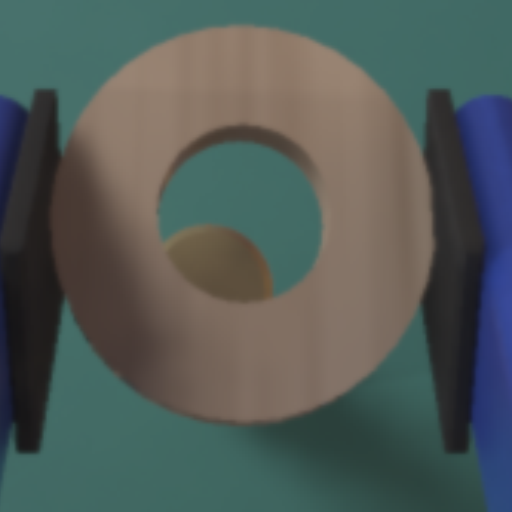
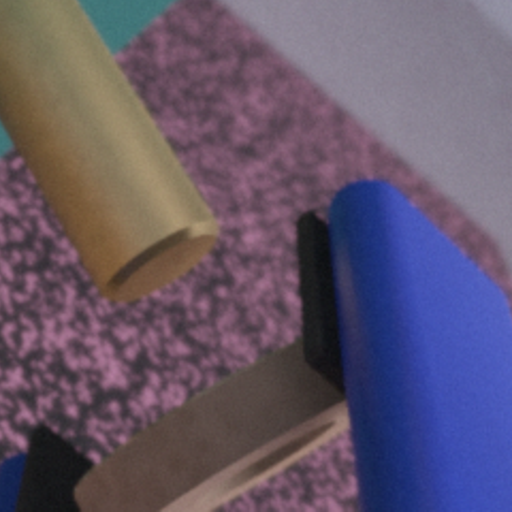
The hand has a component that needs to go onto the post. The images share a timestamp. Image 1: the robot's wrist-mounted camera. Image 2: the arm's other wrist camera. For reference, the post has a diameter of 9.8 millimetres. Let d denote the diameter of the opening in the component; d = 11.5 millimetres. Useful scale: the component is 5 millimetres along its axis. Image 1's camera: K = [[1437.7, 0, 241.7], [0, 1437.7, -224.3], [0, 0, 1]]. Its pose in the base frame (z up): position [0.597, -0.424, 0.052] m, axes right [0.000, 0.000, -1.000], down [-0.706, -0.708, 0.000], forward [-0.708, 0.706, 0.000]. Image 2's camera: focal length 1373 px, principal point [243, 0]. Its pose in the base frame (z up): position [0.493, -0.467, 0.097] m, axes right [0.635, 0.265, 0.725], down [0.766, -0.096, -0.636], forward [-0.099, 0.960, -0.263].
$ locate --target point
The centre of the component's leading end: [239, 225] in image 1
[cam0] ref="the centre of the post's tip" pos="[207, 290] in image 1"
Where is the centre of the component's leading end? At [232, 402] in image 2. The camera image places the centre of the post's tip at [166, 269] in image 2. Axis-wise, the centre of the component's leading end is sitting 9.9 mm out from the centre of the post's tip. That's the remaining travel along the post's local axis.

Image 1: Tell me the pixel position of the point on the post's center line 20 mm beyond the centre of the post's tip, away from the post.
[200, 243]

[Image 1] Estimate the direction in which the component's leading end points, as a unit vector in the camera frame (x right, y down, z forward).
[-0.06, 0.47, 0.88]

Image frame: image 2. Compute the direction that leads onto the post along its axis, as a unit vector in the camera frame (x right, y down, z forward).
[-0.53, -0.76, 0.38]

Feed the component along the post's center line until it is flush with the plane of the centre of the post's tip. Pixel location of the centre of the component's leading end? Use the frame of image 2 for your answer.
[162, 286]

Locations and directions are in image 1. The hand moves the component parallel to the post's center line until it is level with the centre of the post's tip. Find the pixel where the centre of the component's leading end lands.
[240, 249]

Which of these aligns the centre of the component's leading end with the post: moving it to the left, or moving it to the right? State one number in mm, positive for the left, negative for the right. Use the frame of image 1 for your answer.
2

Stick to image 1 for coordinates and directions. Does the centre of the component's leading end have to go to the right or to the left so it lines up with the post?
Left

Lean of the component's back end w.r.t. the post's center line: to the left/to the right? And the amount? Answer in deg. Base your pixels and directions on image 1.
Right, 3°

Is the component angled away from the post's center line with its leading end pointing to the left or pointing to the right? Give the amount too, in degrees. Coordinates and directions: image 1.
Left, 3°

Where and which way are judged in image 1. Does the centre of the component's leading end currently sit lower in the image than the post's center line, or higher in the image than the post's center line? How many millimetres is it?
Higher, 3 mm

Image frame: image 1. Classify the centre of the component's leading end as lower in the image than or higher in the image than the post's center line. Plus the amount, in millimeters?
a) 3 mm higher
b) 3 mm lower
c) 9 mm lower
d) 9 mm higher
a

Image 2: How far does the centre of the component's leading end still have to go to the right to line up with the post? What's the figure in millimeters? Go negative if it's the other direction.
1

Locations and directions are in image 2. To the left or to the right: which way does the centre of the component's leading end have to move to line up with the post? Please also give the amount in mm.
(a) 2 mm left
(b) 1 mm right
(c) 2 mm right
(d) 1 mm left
b
